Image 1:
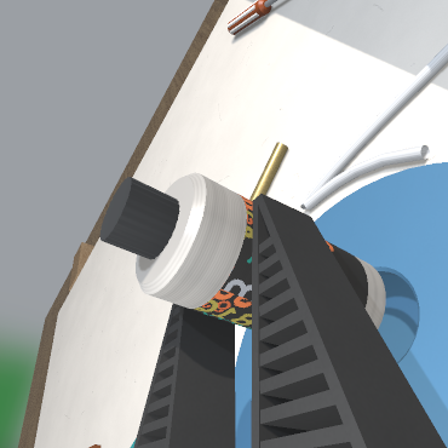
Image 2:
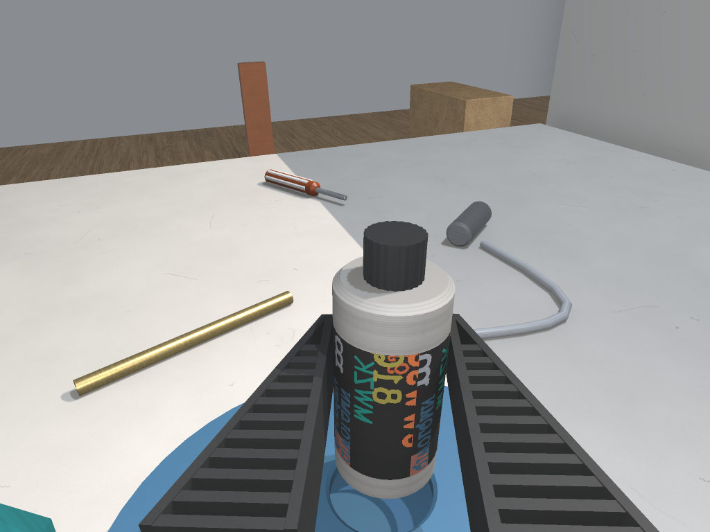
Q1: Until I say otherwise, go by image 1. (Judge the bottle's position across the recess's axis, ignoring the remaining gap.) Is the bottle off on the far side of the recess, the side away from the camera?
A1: No
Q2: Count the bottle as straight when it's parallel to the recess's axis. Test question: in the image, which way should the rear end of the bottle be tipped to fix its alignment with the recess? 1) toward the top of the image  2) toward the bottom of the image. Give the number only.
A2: 2
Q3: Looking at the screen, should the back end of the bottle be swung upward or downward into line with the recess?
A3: downward
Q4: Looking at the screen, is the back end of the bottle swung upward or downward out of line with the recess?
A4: upward
